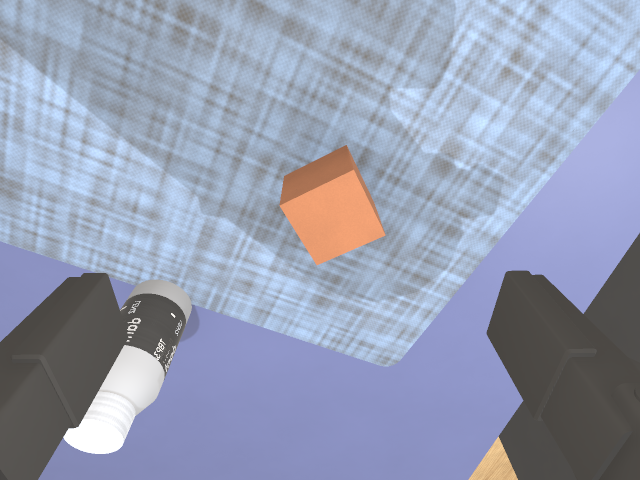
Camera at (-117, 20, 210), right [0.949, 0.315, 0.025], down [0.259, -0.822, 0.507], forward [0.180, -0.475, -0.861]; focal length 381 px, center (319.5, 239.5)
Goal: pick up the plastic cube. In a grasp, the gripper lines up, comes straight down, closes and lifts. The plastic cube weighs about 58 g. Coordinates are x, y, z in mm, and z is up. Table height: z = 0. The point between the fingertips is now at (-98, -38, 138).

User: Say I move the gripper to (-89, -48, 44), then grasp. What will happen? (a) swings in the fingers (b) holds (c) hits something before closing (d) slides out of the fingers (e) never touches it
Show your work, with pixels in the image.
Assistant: Open fingertips: (225, 194) and (418, 194)
Their height above the table: 44 mm
Way in: clear.
Between the pads: nothing. They close 4 mm short of it.
Answer: e
